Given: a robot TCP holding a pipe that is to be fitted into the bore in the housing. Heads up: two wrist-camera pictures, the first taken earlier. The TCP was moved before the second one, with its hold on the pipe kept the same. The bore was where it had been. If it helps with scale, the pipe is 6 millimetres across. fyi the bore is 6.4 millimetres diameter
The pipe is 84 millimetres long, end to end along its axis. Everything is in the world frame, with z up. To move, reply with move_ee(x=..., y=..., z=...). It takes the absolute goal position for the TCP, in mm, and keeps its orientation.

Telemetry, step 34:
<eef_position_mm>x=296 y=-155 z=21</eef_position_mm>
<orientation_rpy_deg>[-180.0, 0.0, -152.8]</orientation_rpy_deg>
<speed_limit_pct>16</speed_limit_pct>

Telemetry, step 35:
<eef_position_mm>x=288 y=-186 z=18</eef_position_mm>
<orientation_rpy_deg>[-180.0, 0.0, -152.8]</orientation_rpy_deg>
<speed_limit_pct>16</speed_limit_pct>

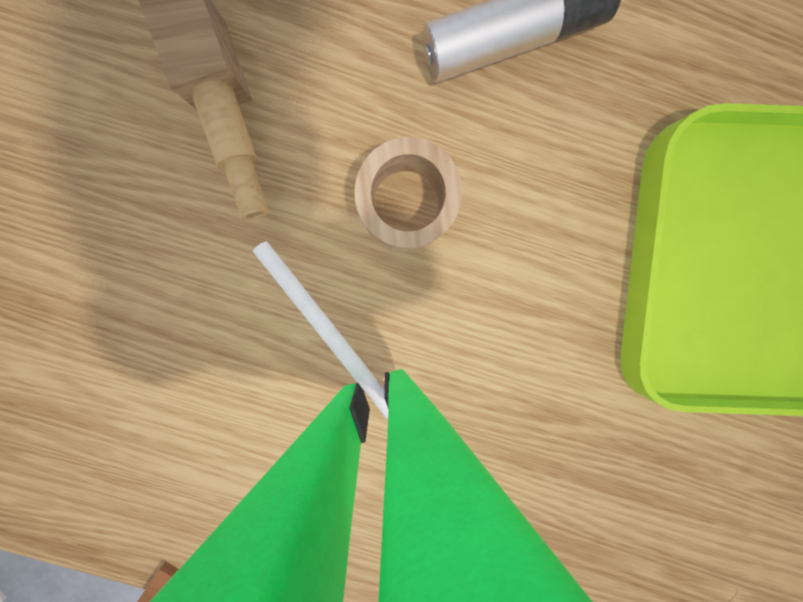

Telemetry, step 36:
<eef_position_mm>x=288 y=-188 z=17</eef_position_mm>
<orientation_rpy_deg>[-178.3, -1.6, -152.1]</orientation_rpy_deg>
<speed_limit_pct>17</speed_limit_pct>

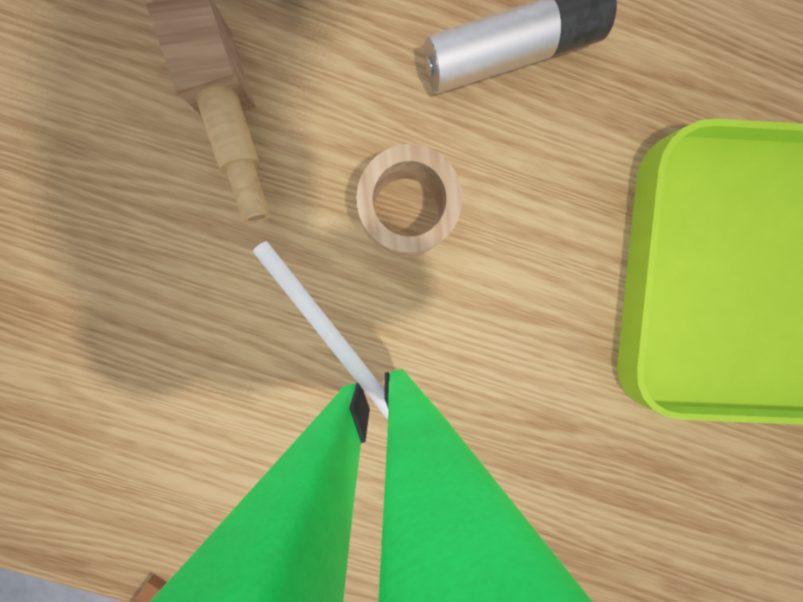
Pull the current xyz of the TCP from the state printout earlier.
x=288 y=-188 z=17
